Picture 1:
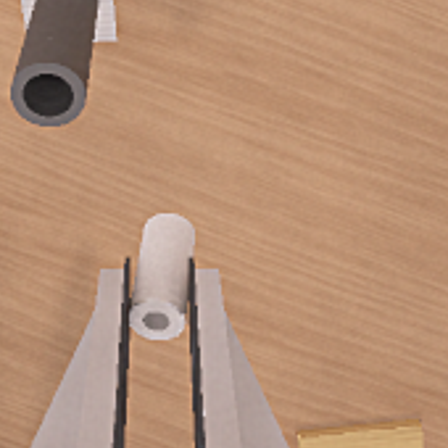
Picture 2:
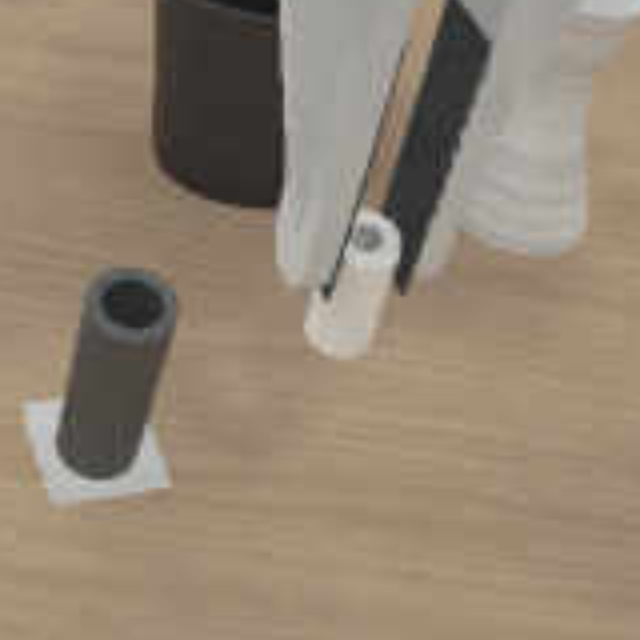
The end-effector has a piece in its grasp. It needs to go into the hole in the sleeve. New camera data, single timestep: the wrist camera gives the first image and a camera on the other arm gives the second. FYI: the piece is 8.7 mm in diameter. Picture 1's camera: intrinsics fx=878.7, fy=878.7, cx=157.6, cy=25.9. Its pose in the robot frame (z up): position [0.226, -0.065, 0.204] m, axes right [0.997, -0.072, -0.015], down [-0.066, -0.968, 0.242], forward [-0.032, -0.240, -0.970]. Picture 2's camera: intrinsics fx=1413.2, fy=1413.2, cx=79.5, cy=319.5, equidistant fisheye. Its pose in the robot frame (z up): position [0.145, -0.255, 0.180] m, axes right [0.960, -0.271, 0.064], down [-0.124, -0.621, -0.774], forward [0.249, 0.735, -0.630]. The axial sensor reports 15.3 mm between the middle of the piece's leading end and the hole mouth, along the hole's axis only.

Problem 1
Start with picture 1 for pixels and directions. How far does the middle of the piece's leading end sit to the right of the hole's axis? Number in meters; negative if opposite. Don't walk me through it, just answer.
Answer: 0.0227

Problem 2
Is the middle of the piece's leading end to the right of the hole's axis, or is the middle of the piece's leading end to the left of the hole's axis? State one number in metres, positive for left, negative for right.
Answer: -0.0227

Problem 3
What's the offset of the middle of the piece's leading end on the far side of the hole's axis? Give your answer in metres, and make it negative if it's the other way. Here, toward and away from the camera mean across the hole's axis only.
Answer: 0.0156

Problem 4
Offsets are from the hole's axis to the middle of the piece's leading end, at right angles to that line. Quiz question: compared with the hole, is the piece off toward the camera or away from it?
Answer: Away from it

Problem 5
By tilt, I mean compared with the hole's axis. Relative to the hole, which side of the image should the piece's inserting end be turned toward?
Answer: Left

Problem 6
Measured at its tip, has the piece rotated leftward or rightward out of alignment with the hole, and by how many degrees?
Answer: Rightward, 7°

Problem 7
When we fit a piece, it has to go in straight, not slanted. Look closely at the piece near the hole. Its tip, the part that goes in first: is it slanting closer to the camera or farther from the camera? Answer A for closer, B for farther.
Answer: A
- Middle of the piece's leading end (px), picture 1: [169, 233]
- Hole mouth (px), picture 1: [48, 95]
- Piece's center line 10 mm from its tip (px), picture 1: [163, 276]
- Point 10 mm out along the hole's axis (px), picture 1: [41, 128]
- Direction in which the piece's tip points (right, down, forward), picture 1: [0.12, -0.49, 0.86]
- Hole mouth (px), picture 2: [132, 303]
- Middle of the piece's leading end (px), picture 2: [339, 328]
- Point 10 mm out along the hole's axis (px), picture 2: [144, 257]
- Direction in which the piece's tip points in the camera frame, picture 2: [-0.02, 0.56, 0.83]
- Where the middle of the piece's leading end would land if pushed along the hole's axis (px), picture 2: [308, 396]
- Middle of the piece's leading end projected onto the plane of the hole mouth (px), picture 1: [168, 177]

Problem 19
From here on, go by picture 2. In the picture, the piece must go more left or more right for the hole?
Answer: More left

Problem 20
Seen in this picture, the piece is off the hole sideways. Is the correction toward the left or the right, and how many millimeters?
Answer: Toward the left, 27.0 mm

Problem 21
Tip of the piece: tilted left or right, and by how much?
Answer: Right by 5°
